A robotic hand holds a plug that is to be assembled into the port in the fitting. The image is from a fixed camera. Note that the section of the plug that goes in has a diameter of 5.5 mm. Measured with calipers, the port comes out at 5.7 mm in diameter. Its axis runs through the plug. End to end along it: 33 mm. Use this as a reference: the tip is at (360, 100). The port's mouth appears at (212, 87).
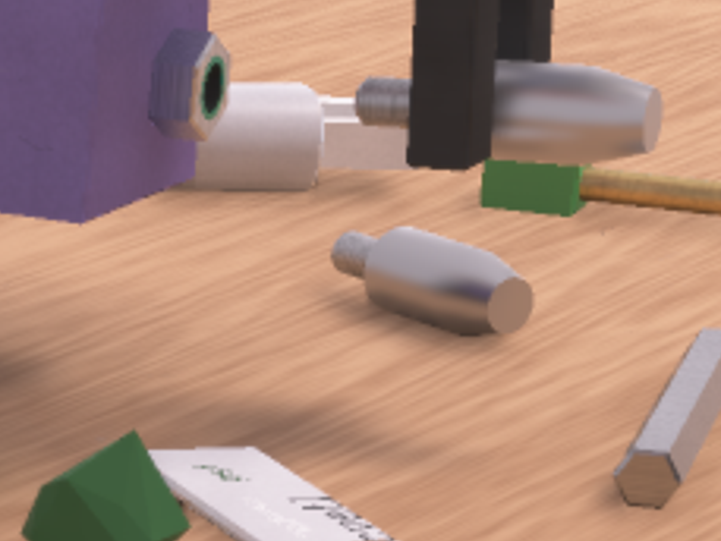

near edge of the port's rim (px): (204, 86)
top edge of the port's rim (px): (216, 62)
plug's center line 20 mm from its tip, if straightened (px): (535, 121)
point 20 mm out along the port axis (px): (382, 108)
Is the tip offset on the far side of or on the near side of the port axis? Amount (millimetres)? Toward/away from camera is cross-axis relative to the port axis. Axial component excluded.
0 mm
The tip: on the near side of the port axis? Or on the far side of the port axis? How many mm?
0 mm
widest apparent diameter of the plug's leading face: 35 px
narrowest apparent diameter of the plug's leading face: 11 px
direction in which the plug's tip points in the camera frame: [-0.85, -0.14, 0.52]
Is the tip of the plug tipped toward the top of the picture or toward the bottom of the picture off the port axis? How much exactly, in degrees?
down, 3°
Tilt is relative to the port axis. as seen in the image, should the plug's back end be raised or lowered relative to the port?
it should be lowered.
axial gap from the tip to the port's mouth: 17 mm
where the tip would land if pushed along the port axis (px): (213, 82)
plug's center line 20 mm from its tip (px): (536, 112)
